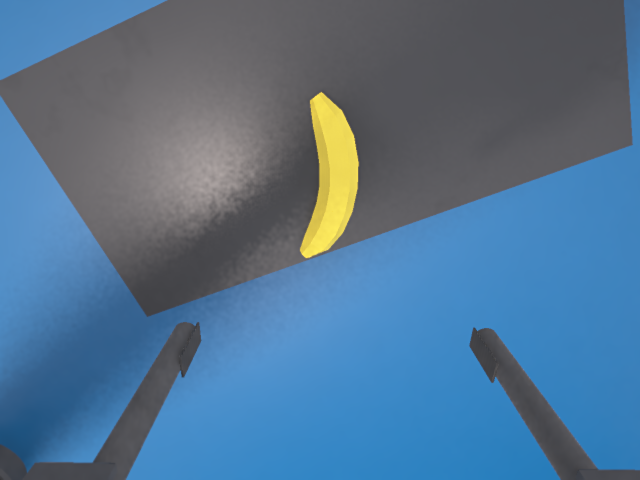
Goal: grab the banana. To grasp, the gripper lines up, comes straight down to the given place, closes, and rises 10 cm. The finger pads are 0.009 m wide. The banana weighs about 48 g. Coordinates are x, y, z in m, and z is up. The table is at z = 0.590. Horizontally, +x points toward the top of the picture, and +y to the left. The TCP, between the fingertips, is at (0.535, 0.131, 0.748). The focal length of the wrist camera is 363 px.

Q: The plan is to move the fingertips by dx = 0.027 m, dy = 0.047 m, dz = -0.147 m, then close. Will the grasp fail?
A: Yes.

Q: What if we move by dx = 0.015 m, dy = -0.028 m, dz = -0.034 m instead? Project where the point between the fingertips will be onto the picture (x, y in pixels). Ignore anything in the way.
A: (392, 263)

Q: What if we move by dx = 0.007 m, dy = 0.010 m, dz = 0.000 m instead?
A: (311, 319)
